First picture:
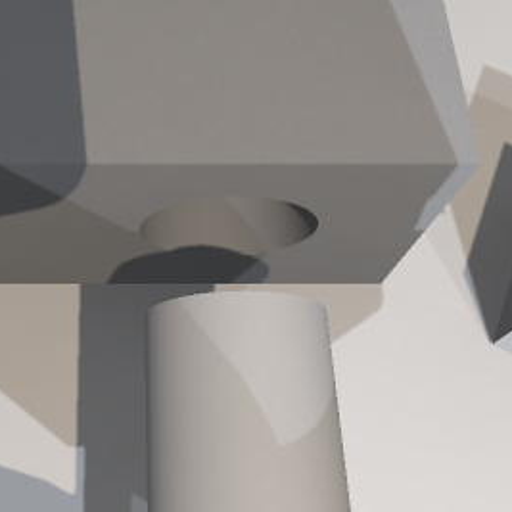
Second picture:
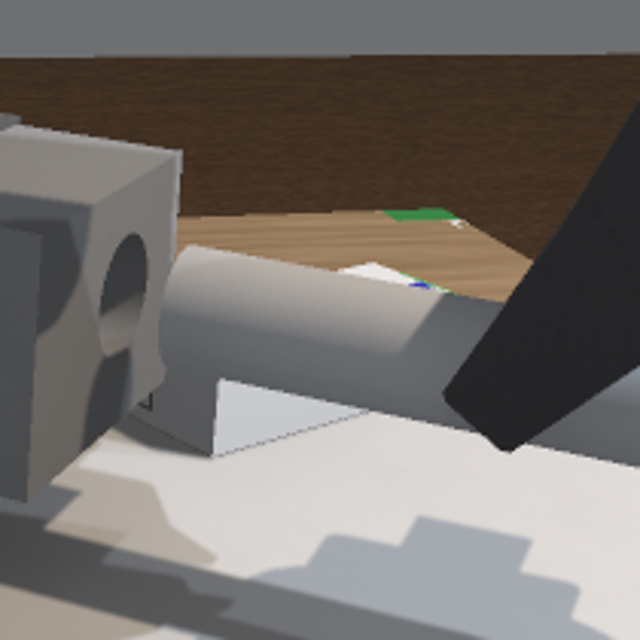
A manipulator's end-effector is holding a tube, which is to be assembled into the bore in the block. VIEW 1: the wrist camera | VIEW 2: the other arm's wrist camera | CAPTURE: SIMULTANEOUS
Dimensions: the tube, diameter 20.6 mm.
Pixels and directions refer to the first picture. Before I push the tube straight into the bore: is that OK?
Yes. It's lined up and straight, so guide it straight in.
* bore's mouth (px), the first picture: [228, 228]
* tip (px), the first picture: [234, 316]
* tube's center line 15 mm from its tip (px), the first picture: [244, 463]
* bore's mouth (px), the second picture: [123, 295]
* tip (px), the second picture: [181, 306]
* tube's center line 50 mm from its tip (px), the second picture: [484, 366]
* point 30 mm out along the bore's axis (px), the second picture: [296, 329]
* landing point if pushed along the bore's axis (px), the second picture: [123, 295]
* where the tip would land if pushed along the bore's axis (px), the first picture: [228, 228]
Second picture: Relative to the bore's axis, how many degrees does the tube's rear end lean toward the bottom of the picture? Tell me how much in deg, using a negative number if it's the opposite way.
0.1
